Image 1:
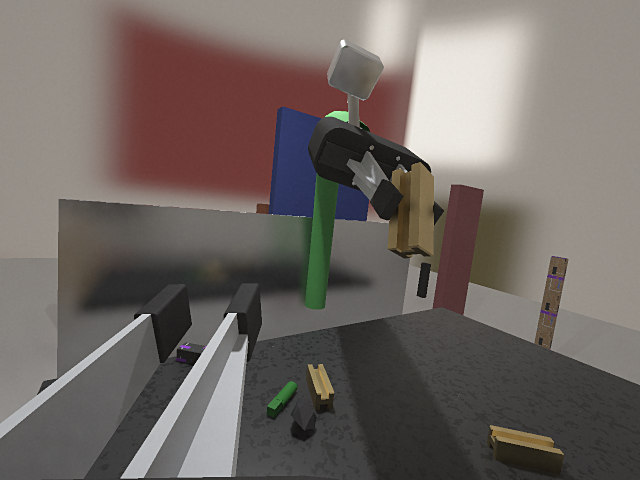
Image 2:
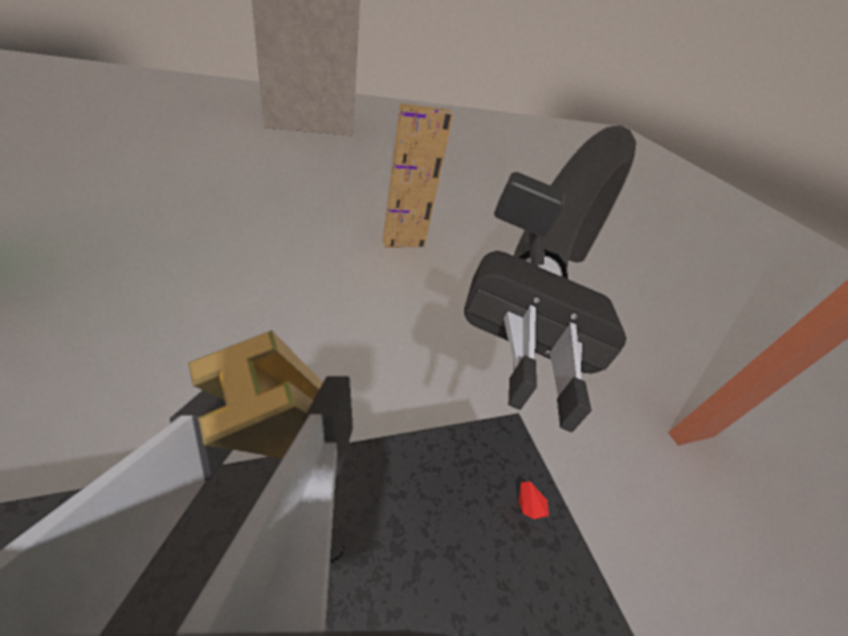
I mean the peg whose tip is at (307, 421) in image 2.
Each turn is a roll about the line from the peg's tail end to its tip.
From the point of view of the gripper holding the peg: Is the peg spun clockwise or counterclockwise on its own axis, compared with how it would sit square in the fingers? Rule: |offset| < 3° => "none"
counterclockwise
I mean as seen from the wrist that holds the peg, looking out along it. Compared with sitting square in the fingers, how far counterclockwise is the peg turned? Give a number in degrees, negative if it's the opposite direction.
24
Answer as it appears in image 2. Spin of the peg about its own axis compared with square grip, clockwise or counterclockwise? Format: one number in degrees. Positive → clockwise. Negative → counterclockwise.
-24
